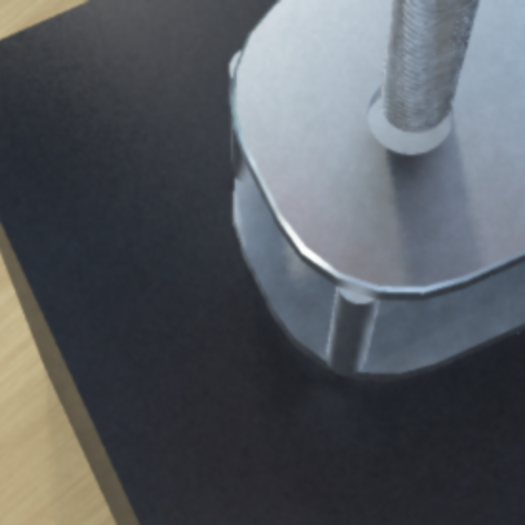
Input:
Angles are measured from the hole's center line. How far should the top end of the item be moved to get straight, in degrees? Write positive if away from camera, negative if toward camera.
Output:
+7°
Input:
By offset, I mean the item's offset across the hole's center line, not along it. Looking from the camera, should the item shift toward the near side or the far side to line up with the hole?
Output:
Near side
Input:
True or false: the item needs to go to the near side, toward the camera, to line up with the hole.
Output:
True
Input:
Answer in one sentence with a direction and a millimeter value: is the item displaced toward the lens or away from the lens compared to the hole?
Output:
It is displaced 1.0 mm away from the lens.
